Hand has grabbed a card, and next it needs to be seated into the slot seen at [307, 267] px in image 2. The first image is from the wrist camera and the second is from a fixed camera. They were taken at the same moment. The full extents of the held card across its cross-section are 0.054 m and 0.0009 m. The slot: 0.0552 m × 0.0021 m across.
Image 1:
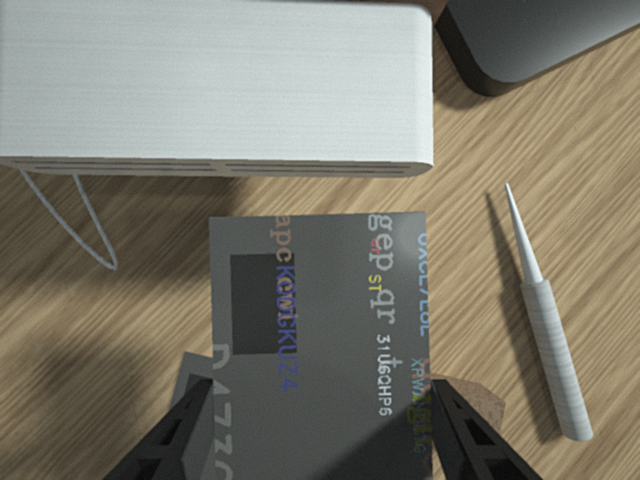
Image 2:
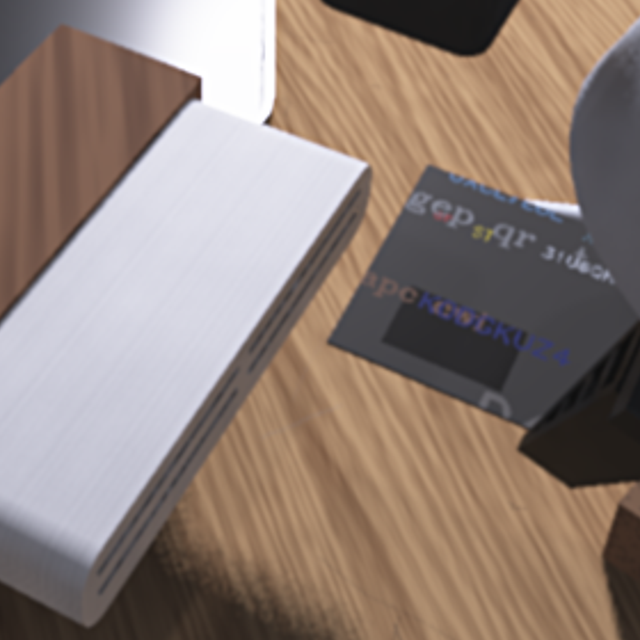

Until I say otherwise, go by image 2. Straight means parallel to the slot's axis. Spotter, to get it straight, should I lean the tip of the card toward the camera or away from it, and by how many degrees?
Away from the camera, 3°
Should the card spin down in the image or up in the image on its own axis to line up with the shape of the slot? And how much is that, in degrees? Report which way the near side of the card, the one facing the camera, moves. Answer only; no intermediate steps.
3° up
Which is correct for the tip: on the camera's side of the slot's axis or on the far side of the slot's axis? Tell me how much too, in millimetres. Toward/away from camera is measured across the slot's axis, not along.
12.5 mm to the camera's side
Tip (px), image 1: (317, 214)
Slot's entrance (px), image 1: (319, 166)
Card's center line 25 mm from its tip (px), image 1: (320, 314)
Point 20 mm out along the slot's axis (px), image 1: (319, 232)
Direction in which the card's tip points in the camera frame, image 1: [-0.03, -1.00, 0.00]
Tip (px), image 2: (379, 249)
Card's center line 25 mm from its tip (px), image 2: (493, 294)
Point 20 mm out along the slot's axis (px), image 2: (391, 302)
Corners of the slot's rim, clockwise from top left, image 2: (360, 187), (359, 194), (249, 355), (249, 349)
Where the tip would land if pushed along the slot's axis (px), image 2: (309, 221)
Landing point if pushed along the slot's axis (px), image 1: (317, 150)
